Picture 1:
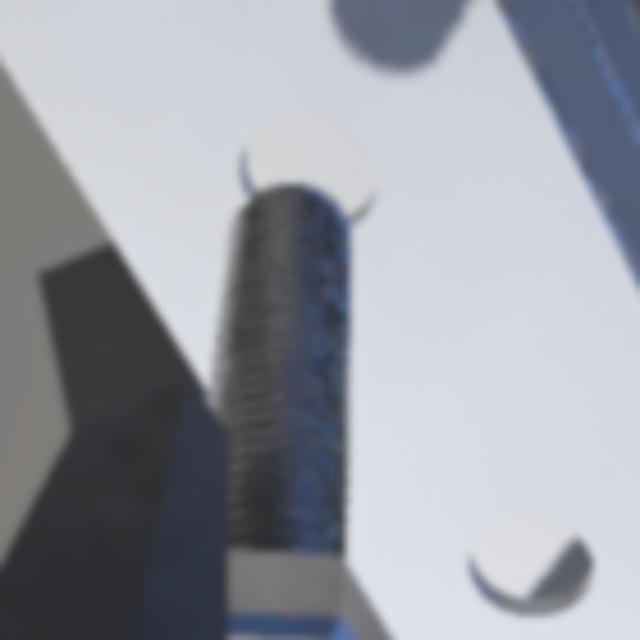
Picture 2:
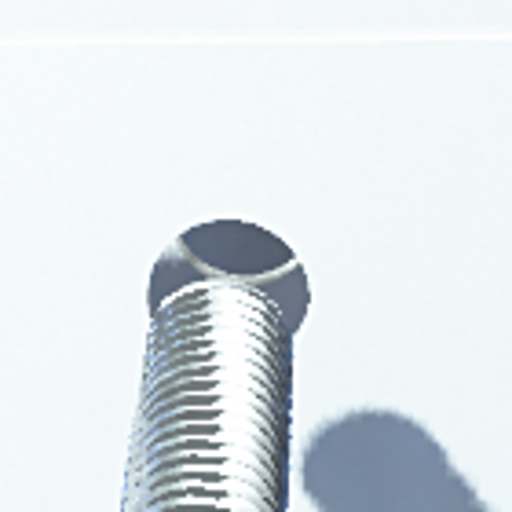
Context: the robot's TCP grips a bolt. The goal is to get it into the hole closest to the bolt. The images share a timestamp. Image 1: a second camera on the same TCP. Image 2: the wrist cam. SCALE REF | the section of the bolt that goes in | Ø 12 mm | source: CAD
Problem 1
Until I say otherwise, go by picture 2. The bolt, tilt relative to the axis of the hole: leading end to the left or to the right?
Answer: Left
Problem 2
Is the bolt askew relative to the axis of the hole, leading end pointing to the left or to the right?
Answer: Left
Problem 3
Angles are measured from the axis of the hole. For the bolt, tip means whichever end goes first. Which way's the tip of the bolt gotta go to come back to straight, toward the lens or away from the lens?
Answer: Away
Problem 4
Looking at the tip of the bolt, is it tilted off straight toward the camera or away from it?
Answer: Toward
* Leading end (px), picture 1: (291, 237)
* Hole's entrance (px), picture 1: (308, 176)
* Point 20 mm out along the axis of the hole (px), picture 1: (276, 278)
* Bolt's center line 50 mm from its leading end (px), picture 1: (270, 516)
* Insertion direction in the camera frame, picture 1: [0.13, -0.59, 0.80]
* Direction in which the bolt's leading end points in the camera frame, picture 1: [0.00, -0.53, 0.85]
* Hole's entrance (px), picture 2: (228, 299)
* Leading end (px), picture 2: (219, 344)
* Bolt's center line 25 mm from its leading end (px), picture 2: (206, 496)
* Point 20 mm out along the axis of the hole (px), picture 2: (215, 375)
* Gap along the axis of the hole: 12.1 mm
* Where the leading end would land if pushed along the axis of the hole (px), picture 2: (227, 300)
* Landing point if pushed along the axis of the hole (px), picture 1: (309, 177)
